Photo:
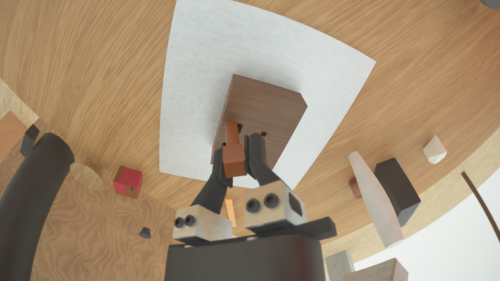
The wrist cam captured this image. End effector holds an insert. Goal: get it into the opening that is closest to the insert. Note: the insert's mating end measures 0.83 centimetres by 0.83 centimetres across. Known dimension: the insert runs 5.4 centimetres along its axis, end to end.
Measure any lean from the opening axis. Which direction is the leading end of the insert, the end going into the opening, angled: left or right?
left
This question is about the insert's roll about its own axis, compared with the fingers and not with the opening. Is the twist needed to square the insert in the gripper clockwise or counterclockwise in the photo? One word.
counterclockwise
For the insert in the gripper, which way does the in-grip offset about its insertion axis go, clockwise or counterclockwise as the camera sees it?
clockwise
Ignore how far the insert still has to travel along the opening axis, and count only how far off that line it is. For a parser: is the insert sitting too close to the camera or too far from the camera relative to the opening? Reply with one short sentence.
It is too close to the camera.
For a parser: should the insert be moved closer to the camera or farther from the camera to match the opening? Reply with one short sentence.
It should be moved farther from the camera.
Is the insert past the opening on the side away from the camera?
No
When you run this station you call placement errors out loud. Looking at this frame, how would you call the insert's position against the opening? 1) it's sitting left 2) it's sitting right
1
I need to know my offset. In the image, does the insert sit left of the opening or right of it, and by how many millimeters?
Left of it, 3 mm
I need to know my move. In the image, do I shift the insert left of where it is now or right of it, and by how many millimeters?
Right of it, 3 mm
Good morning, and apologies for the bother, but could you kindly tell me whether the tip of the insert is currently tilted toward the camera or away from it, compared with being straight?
Away
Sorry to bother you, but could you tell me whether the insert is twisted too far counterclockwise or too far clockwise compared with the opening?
Counterclockwise
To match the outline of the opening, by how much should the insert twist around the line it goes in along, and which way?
Clockwise, 21°.
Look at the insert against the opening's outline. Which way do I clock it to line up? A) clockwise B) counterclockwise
A
